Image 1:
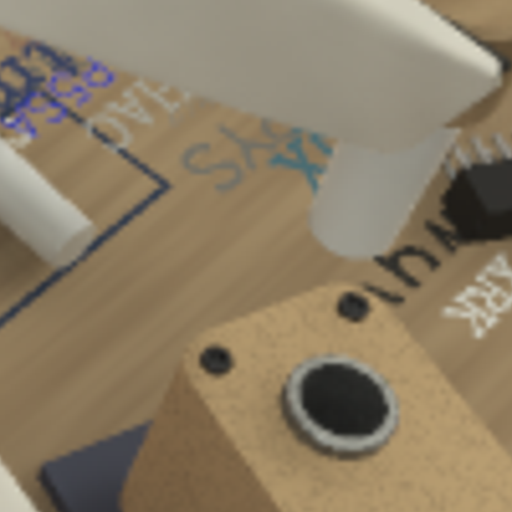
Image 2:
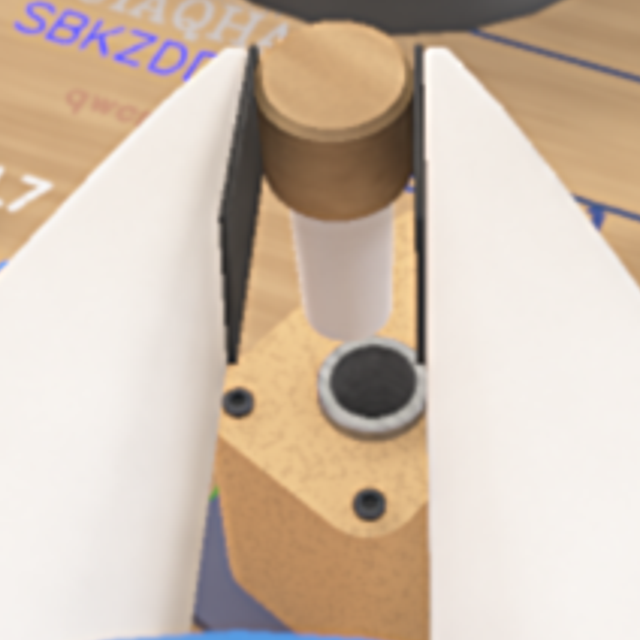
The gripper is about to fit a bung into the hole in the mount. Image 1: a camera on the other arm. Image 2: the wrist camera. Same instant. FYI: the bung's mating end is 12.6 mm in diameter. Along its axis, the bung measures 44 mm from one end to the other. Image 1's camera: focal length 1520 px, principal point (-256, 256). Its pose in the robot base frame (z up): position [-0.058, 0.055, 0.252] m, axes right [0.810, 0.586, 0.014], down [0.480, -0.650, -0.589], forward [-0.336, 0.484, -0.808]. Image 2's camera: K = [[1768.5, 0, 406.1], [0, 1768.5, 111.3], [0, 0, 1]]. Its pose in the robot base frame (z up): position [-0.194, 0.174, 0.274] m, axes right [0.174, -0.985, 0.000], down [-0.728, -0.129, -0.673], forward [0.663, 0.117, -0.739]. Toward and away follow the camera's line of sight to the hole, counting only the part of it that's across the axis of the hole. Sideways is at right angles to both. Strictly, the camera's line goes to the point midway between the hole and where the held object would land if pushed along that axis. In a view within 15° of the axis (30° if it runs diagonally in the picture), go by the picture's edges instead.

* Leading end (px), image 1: (351, 225)
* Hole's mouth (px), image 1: (343, 400)
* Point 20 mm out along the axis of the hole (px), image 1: (390, 327)
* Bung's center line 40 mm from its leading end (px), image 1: (459, 7)
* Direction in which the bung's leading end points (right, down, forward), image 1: [0.01, 0.61, 0.80]
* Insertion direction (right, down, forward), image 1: [-0.01, 0.59, 0.81]
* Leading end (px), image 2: (348, 304)
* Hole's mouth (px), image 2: (373, 381)
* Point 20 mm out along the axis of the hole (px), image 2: (371, 300)
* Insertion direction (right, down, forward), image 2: [0.00, 0.67, 0.74]
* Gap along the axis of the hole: 34.0 mm
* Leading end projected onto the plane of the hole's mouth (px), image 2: (353, 445)
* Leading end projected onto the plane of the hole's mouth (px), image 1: (276, 359)

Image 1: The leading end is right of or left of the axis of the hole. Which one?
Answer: Left

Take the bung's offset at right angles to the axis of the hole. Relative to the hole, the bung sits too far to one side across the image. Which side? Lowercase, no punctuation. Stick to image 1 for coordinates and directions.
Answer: left

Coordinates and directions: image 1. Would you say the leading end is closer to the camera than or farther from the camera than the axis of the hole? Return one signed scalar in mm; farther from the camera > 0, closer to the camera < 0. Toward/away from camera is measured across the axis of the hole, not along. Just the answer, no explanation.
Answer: 0.6

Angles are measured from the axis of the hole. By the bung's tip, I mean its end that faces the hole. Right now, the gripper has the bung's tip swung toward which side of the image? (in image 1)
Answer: Right

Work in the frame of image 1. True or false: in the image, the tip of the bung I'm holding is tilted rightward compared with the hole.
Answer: True
